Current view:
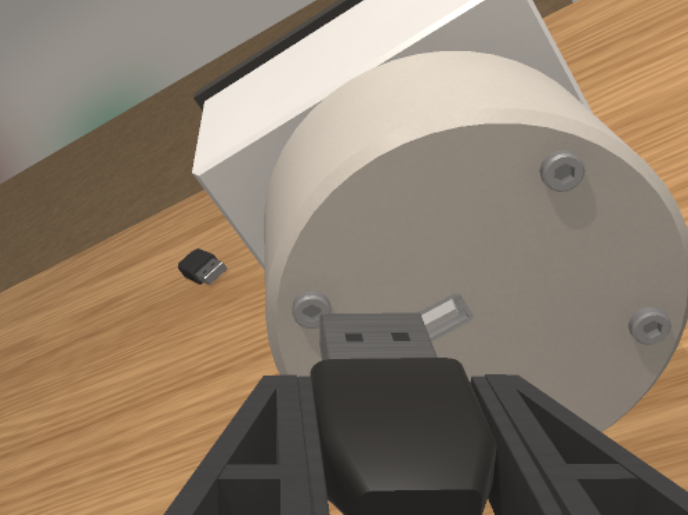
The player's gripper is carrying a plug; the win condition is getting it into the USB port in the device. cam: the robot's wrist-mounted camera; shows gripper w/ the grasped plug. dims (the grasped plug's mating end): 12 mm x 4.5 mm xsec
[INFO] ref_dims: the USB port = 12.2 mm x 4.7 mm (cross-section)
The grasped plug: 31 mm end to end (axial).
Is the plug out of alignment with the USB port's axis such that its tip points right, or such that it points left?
Left
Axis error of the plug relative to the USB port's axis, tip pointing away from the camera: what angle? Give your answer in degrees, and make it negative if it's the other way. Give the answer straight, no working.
2
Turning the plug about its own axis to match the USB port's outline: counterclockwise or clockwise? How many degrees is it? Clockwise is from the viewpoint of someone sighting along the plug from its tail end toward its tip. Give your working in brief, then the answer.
Across its tip, its midline runs from (319, 329) to (419, 328)
Matched to the USB port, that would run from (327, 352) to (412, 304)
So it's rolled about 33° clockwise
Final answer: Counterclockwise, 33°
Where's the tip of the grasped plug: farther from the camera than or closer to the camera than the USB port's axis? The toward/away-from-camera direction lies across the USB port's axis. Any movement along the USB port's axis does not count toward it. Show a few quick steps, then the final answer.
Tip at (369, 328), USB port at (430, 323)
Gap along the axis ≈ 37.3 mm
Pushed straight in, it lands at (341, 199)
Its miss has a component of 142.6 px closer to the camera
Scale that way ≈ 5.33 px/mm
Offset = 142.6 / 5.33 = 26.8 mm
Final answer: Closer
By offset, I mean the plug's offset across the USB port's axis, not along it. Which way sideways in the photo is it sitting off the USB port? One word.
left
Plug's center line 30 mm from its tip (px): (417, 504)
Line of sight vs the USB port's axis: 34°
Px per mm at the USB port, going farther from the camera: 5.0
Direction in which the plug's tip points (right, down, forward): [-0.01, -0.35, 0.94]
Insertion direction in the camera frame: [0.01, -0.39, 0.92]
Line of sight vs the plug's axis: 31°
